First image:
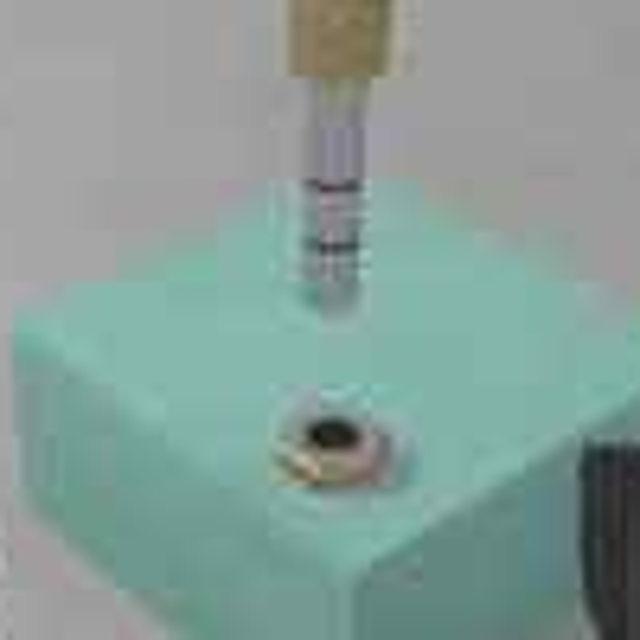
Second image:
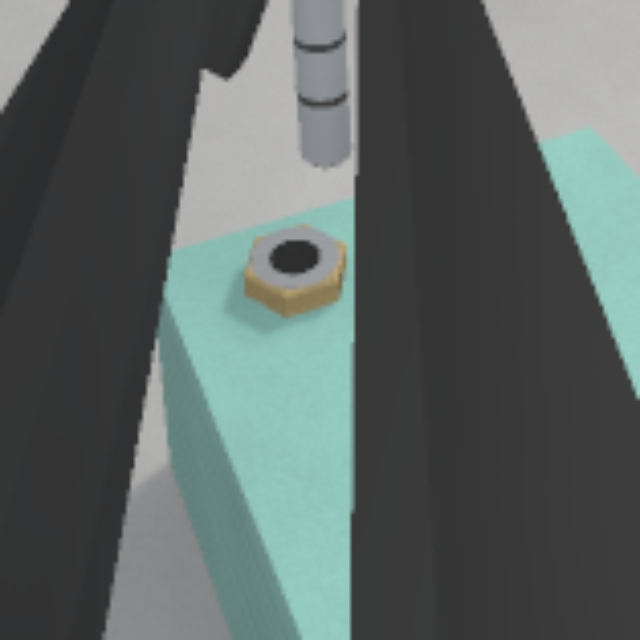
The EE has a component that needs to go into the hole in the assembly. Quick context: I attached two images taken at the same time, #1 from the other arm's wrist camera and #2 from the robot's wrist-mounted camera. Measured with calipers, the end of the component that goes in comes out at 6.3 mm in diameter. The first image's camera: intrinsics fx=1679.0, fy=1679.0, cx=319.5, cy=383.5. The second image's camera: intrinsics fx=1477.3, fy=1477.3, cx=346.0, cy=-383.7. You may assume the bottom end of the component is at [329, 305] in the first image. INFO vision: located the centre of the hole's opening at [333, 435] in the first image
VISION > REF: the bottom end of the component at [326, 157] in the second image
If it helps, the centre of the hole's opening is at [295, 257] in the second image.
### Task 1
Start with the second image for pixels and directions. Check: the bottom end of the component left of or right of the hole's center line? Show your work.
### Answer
Lower end at [326, 157], hole at [295, 257]
Gap along the axis ≈ 15.1 mm
Pushed straight in, it lands at [332, 260]
Its miss has a component of 37.3 px right
Scale that way ≈ 7.91 px/mm
Offset = 37.3 / 7.91 = 4.7 mm
Answer: right
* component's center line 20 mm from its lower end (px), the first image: [334, 149]
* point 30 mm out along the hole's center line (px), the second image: [281, 47]
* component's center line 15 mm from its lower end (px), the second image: [320, 49]
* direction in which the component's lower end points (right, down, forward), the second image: [0.05, 0.96, 0.26]
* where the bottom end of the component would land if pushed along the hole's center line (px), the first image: [325, 410]
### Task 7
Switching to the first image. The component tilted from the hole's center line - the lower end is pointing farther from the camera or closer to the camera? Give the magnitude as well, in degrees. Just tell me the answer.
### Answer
0 deg
